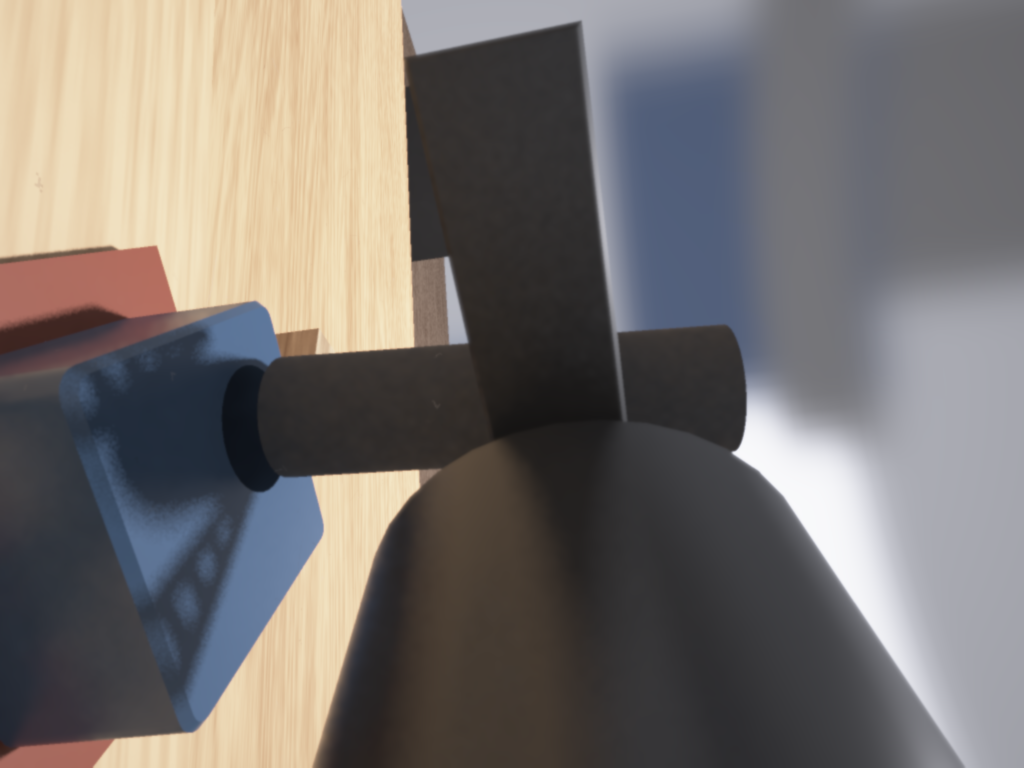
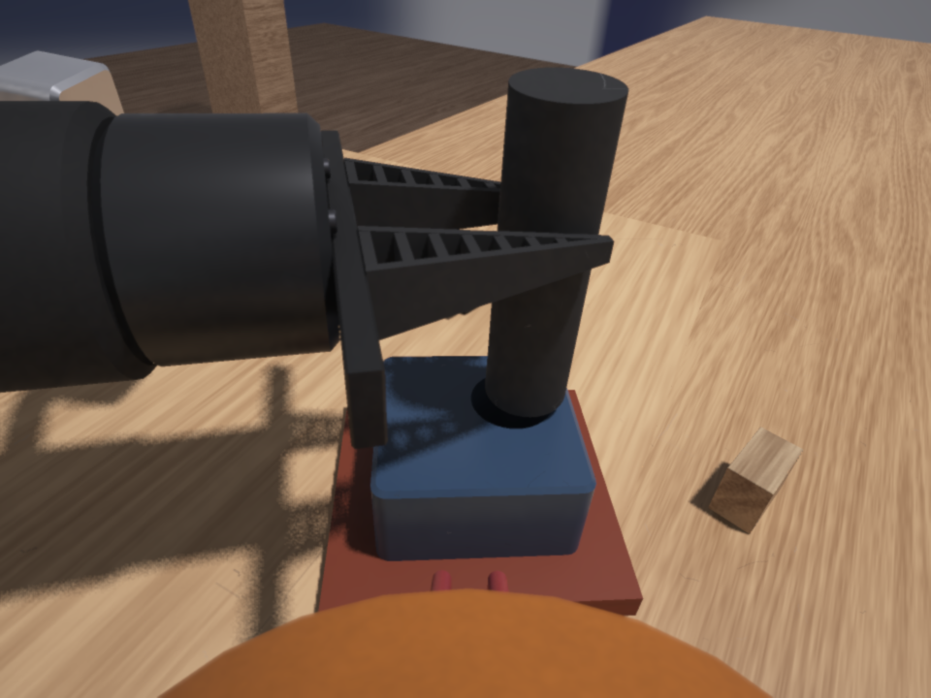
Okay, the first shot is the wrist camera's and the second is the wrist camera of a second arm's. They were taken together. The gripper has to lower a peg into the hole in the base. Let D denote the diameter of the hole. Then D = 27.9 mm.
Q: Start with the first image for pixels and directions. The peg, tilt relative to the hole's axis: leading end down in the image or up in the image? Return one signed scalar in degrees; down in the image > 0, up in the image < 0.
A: -3.2
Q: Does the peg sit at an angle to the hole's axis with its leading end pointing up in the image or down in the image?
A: up
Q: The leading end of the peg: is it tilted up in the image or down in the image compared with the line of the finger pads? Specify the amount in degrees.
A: 4.9 degrees up
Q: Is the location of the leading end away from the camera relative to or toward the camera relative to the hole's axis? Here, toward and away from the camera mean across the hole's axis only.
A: away
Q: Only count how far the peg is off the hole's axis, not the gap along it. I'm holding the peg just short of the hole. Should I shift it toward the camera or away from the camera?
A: I should shift it toward the camera.
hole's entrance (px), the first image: [257, 428]
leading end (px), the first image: [287, 416]
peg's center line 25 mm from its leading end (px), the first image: [397, 409]
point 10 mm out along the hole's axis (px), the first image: [302, 422]
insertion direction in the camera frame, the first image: [-0.99, 0.12, 0.08]
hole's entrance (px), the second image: [511, 399]
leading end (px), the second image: [525, 387]
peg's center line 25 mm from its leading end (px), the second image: [533, 329]
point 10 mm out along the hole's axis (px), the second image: [514, 377]
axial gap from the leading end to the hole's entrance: 5.2 mm
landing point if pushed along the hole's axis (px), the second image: [523, 398]
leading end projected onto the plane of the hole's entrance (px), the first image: [265, 419]
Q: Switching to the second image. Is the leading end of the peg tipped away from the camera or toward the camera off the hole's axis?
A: away
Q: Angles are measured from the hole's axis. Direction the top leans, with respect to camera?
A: Toward the camera.
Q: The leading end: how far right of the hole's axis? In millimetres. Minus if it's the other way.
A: 3.9
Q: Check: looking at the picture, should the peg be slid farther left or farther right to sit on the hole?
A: Farther left
